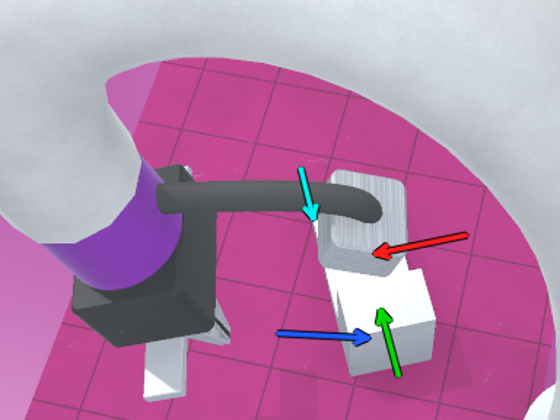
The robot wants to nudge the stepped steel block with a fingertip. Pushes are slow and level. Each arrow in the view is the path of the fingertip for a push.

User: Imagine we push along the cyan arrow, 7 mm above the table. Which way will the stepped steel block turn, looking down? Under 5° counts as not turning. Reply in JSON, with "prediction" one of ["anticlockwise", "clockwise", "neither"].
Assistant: {"prediction": "neither"}
